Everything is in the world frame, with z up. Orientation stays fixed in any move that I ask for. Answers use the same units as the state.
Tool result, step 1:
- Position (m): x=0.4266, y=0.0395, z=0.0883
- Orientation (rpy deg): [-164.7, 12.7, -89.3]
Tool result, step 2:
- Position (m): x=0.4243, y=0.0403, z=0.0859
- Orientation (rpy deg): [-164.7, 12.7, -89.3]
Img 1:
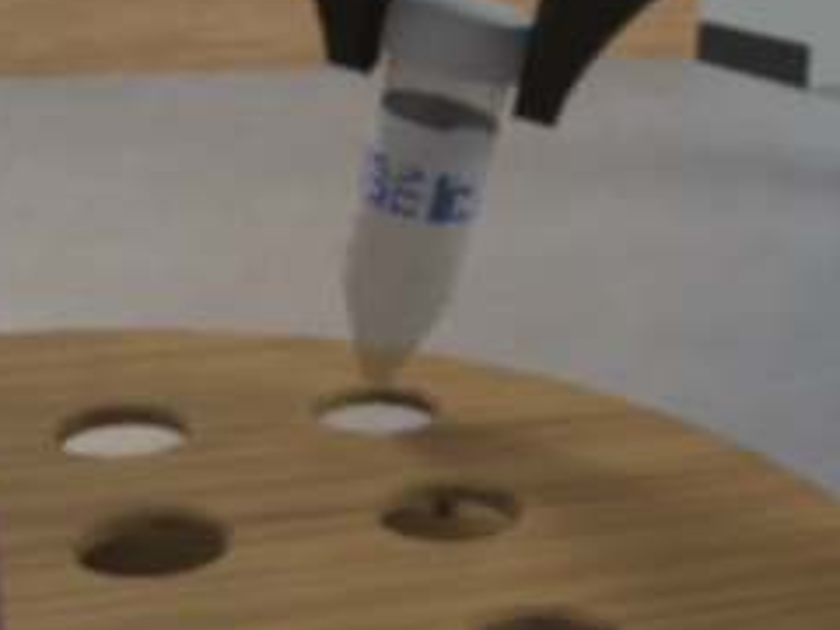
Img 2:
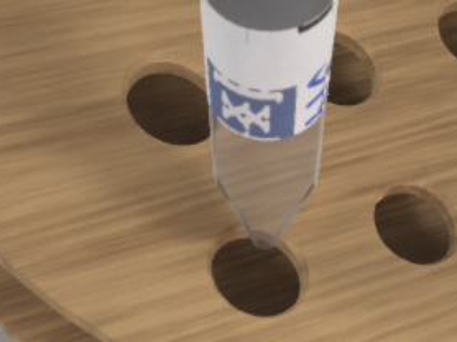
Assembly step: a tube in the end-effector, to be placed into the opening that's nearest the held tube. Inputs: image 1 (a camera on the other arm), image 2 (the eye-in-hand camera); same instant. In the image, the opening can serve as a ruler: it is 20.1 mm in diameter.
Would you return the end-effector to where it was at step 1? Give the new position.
x=0.4266, y=0.0395, z=0.0883
